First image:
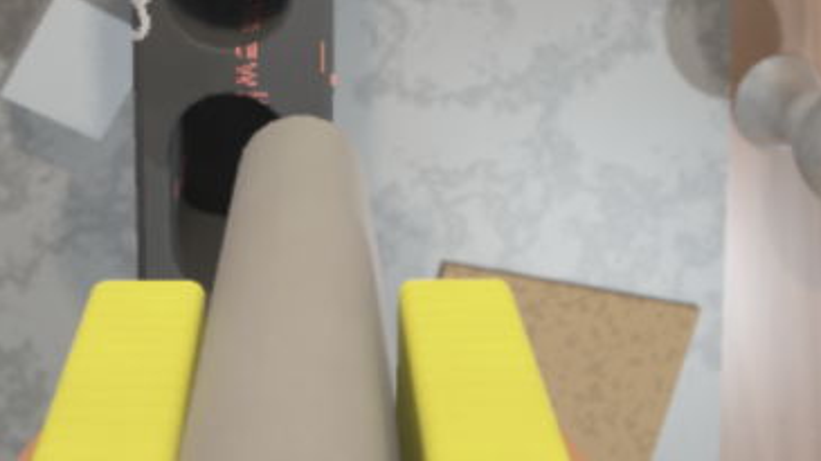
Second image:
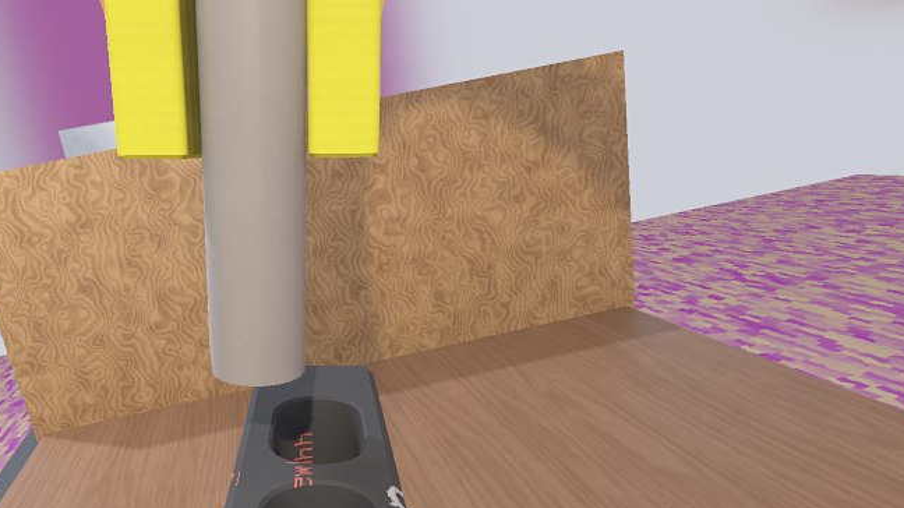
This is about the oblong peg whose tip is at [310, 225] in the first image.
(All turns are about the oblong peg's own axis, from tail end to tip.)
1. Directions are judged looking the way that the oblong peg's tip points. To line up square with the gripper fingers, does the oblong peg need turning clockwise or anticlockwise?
Clockwise

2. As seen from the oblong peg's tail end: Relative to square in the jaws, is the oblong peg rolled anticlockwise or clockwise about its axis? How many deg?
Anticlockwise, 10 degrees

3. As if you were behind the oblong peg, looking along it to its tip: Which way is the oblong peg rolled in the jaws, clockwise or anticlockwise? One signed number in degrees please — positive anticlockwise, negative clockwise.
10

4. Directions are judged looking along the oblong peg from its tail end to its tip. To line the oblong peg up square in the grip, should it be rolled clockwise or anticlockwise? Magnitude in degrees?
Clockwise, 10 degrees
